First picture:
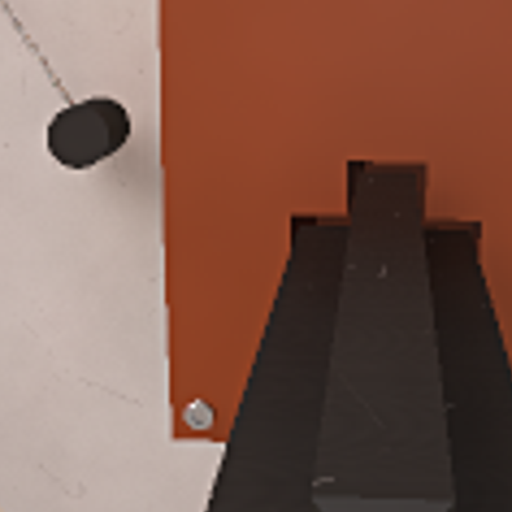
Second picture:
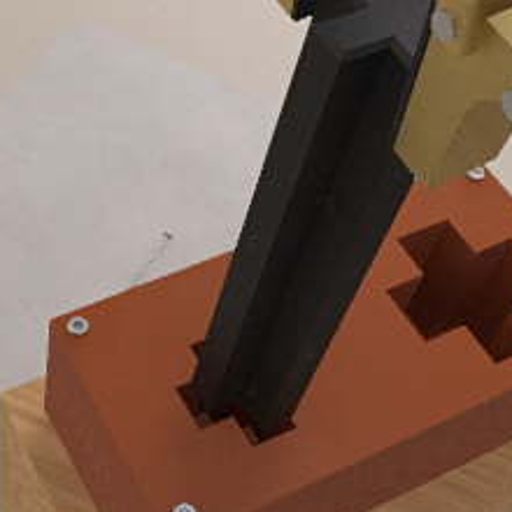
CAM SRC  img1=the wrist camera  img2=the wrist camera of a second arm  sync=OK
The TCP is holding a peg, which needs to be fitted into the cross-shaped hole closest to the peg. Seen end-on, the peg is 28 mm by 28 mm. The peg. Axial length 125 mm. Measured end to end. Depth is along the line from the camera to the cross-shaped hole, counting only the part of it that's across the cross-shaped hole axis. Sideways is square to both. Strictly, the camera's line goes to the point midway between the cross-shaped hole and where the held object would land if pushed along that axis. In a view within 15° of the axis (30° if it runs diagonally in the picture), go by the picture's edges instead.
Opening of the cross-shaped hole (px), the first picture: (384, 254)
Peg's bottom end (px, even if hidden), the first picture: (384, 251)
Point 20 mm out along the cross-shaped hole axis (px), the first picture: (378, 284)
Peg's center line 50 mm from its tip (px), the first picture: (382, 343)
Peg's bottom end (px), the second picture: (247, 378)
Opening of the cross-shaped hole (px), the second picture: (241, 385)
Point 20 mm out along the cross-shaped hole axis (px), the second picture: (256, 344)
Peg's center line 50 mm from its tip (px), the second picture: (292, 270)
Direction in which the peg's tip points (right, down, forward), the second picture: [-0.08, 0.57, 0.81]
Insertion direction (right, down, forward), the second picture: [-0.07, 0.60, 0.79]
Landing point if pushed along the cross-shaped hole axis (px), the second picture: (245, 384)
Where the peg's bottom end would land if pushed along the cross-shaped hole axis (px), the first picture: (384, 248)
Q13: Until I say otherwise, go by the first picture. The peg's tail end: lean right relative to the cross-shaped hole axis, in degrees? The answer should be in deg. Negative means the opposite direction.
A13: +2
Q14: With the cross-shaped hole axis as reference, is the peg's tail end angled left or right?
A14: Right
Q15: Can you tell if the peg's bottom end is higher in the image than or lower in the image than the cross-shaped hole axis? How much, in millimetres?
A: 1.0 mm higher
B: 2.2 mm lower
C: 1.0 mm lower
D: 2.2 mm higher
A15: A
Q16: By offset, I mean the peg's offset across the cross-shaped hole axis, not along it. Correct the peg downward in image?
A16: Yes
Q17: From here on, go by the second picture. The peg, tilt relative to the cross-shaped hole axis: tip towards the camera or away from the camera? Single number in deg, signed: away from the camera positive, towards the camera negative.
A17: +2
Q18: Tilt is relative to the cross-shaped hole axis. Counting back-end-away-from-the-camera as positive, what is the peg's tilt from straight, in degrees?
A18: -2 degrees
